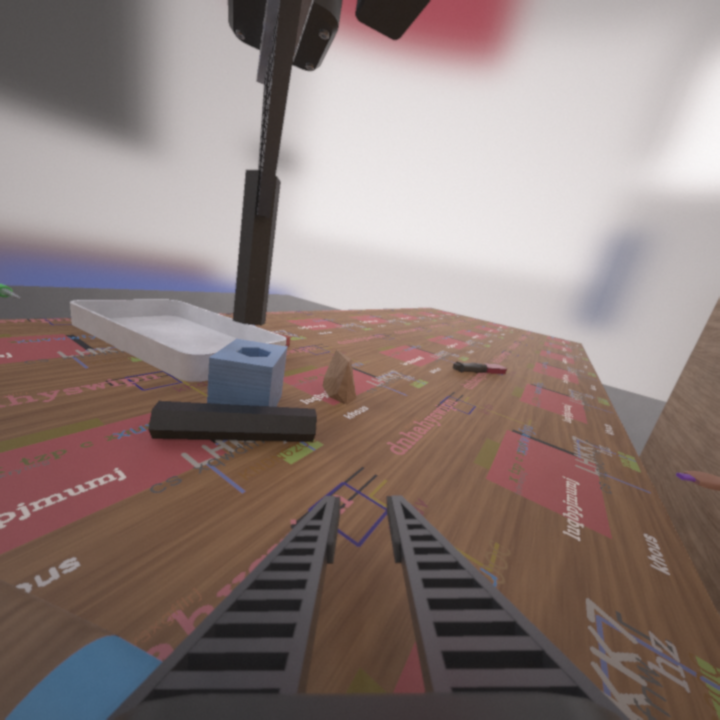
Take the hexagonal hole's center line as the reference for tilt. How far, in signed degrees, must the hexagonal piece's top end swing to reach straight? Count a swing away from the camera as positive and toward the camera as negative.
-3°

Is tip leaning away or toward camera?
toward

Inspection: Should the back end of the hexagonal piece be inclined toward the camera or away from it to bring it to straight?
The back end should be inclined 3° toward the camera.

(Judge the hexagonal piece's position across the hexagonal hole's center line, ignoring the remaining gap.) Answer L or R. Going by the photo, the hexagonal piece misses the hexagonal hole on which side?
L

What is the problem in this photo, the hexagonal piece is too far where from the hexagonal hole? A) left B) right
A

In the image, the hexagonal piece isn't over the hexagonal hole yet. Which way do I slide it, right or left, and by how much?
Right, 4.8 mm
